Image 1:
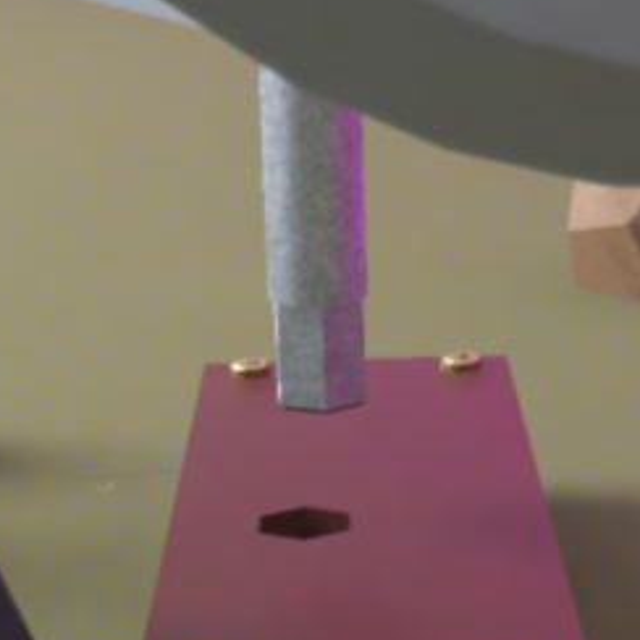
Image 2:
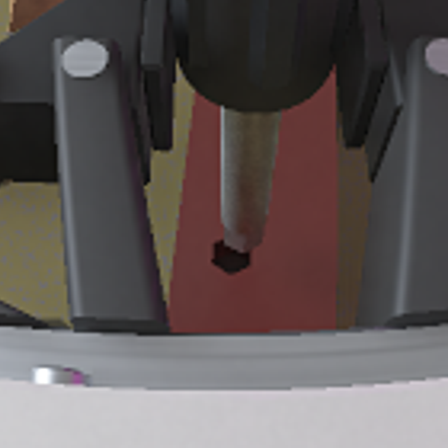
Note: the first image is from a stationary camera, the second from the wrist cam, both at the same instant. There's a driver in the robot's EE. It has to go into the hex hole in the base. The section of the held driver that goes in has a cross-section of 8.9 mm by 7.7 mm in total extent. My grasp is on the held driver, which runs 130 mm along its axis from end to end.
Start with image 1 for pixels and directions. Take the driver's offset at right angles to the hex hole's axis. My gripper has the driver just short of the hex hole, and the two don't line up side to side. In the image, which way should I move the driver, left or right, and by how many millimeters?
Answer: Left, 2.0 mm
